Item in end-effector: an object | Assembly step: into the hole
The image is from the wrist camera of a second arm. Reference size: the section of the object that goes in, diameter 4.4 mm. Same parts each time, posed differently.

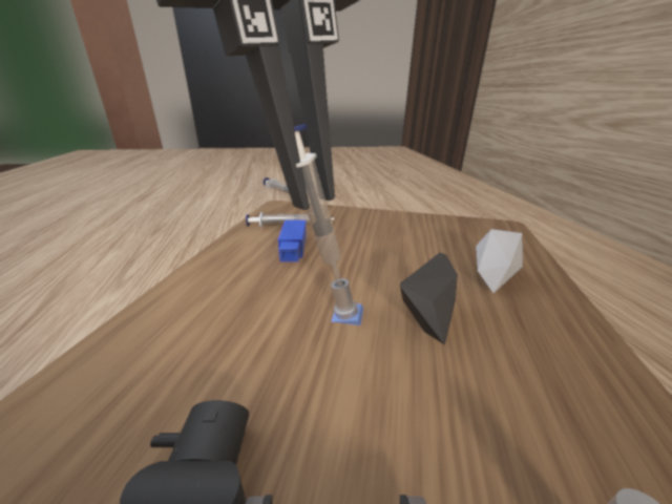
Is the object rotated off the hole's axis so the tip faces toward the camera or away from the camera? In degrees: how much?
2 deg away
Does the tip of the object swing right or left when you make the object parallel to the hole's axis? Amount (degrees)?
3 deg left

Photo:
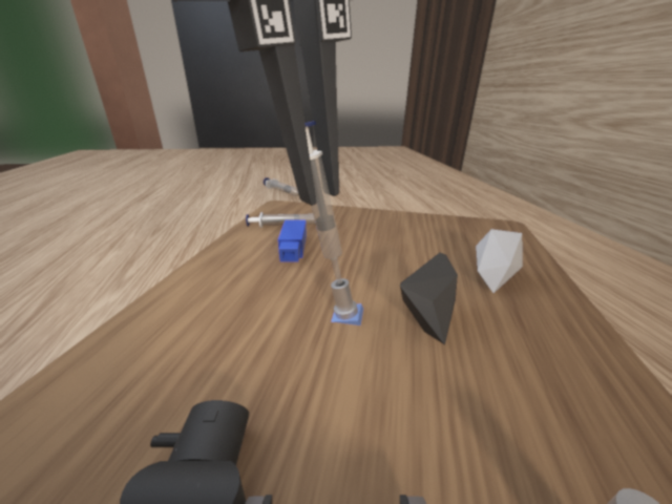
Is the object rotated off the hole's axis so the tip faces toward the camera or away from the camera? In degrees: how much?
0 deg
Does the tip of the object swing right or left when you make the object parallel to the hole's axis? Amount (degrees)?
0 deg
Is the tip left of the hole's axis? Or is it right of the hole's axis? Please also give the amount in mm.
0.0 mm

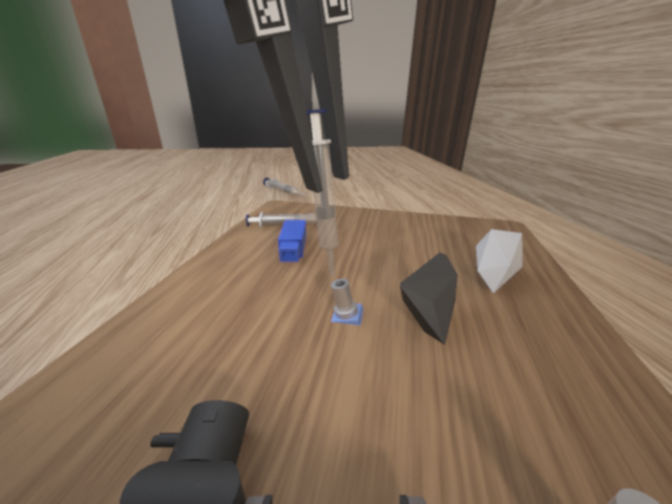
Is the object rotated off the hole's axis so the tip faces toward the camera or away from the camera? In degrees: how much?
4 deg toward
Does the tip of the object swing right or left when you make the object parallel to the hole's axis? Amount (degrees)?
7 deg right
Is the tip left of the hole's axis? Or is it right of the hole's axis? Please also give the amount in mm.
3.3 mm left

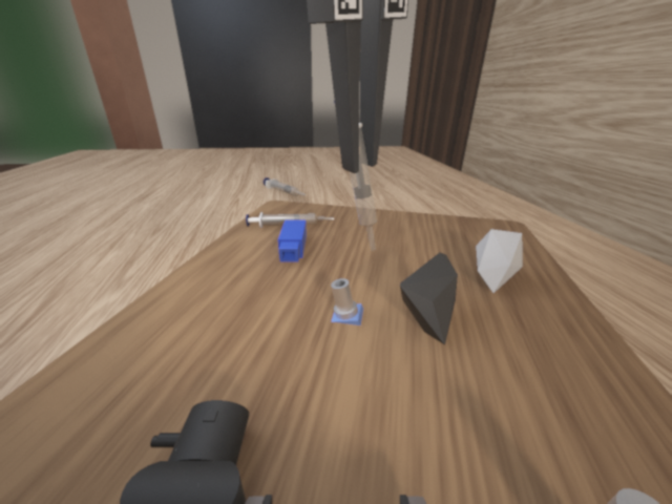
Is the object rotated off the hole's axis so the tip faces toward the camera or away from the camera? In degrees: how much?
1 deg toward
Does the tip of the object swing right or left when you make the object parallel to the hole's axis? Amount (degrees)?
1 deg left
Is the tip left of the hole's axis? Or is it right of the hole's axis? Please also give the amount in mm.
26.4 mm right

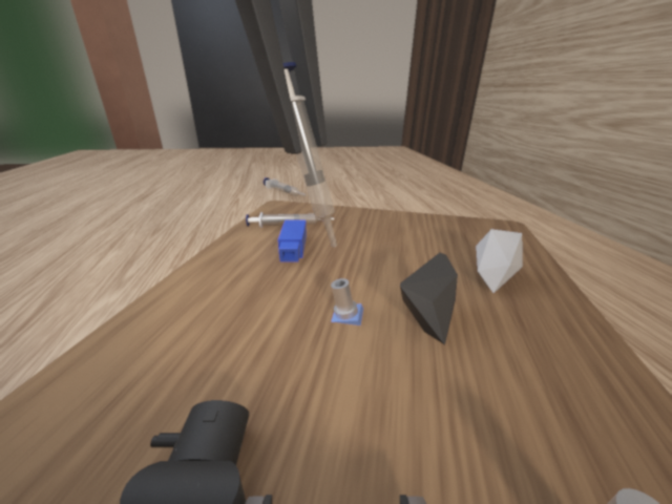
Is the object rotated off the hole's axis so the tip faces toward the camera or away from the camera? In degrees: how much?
5 deg toward
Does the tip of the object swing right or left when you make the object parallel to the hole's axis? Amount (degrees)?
3 deg left
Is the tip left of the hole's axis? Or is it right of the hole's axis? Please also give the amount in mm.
2.0 mm right

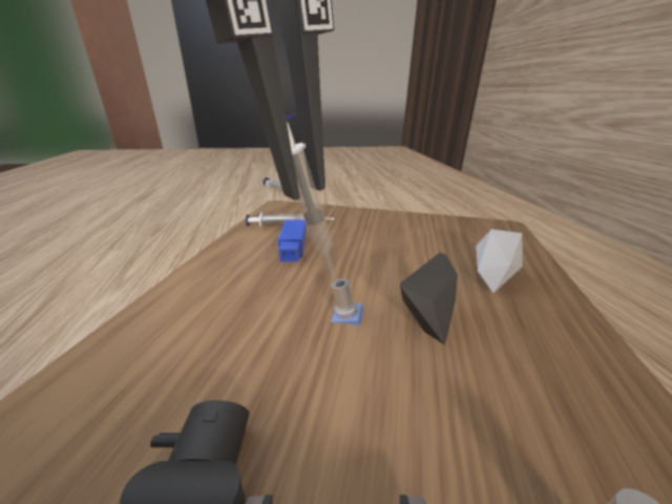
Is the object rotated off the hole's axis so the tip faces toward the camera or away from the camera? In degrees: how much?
2 deg away
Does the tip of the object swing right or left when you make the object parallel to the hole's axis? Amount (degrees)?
4 deg left
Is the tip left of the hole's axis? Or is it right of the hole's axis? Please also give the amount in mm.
3.0 mm left

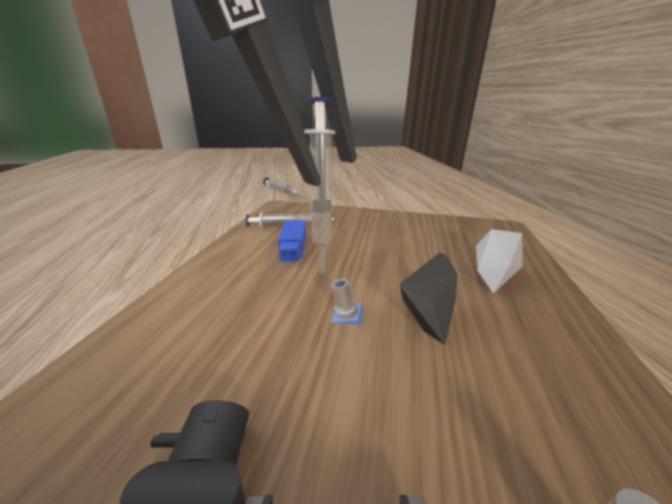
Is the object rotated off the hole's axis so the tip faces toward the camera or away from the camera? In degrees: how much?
5 deg toward
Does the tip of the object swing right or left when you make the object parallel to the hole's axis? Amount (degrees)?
12 deg right
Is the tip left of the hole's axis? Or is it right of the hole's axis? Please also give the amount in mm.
8.9 mm left

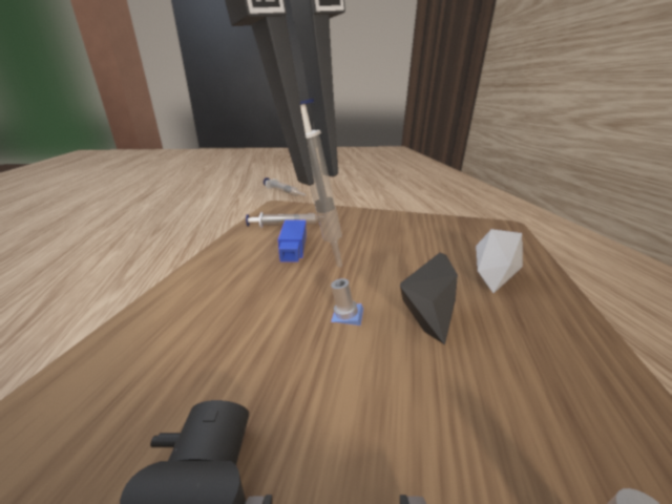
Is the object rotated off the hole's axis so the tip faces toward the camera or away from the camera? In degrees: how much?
0 deg
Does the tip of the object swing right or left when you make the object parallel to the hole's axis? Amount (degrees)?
1 deg left
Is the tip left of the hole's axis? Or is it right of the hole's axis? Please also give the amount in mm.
2.5 mm right
